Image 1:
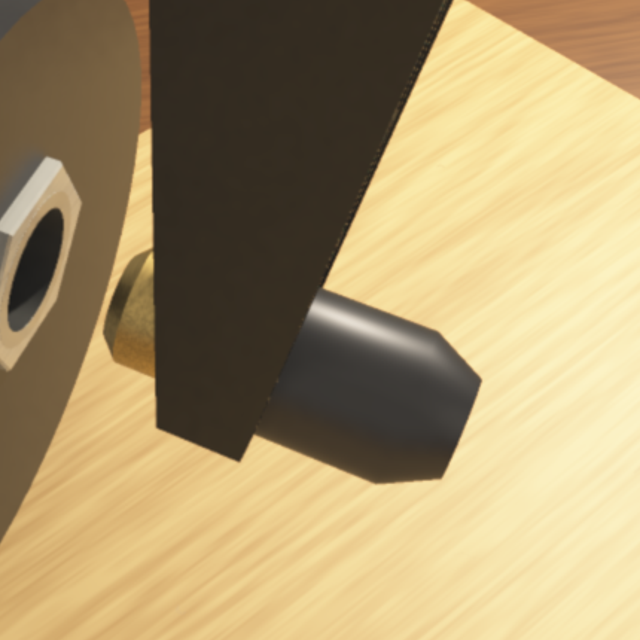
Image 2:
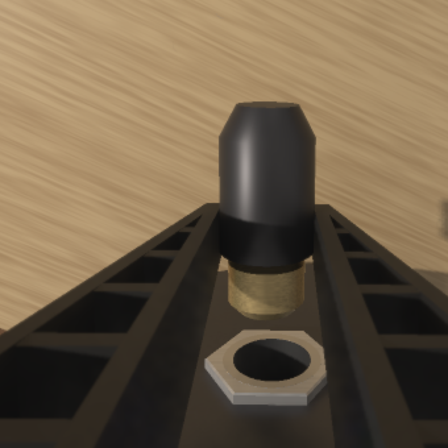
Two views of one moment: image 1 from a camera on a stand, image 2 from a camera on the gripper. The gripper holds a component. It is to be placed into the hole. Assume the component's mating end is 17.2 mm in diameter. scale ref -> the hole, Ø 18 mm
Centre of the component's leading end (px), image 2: (266, 308)
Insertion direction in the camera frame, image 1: [-0.89, -0.33, 0.32]
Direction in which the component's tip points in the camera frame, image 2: [-0.01, 0.99, 0.16]
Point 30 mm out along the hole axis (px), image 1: (244, 344)
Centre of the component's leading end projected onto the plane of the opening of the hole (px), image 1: (40, 267)
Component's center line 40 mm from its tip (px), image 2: (267, 135)
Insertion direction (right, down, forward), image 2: [-0.02, 0.98, 0.21]
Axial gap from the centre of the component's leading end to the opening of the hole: 12.1 mm
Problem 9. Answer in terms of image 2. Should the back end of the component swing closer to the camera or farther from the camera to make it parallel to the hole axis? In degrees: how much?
Closer, 3.0 degrees
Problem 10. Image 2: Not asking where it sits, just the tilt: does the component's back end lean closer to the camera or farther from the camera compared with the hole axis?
Farther
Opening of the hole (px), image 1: (36, 270)
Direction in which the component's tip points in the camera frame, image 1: [-0.89, -0.36, 0.28]
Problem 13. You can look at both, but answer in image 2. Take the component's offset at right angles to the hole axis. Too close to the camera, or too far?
Too far.
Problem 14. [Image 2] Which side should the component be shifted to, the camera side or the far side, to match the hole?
The camera side, 0.9 mm.
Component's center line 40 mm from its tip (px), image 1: (410, 409)
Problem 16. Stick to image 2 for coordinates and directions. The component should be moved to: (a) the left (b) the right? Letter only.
b
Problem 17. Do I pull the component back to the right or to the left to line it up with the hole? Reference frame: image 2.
right
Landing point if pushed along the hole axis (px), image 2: (265, 356)
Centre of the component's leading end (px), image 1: (121, 296)
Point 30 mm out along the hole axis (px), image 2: (273, 235)
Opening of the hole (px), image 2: (271, 358)
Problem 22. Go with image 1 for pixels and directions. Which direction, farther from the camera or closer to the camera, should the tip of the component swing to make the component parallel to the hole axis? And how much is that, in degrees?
Farther, 2.3 degrees
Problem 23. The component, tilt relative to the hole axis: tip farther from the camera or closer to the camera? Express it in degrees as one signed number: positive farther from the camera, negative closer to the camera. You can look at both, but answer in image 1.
-2.3
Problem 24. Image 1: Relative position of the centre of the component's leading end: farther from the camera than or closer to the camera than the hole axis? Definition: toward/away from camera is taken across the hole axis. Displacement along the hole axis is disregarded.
Farther
